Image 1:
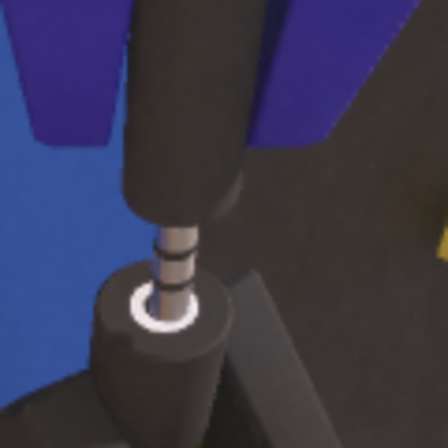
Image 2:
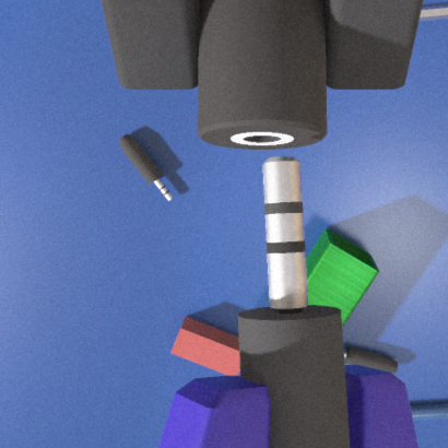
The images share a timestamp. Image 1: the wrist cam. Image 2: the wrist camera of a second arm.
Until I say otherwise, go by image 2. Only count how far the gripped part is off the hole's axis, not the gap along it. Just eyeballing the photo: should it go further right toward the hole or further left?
It should go further left.

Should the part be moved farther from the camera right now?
Yes

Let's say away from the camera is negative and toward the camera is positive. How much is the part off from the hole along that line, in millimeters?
+2.3 mm

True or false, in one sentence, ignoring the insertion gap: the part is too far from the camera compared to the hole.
False, it is not too far from the camera.

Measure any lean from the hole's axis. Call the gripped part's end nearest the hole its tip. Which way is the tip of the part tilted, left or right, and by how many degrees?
Left, 3 degrees

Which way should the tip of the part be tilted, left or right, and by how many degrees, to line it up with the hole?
Right, 3 degrees

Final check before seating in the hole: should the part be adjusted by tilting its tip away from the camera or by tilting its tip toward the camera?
It should be adjusted by tilting its tip 2° away from the camera.

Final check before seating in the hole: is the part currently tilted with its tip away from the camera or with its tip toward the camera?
It is tilted with its tip 2° toward the camera.

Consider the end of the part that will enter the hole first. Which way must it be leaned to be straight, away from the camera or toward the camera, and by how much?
Away from the camera, 2°
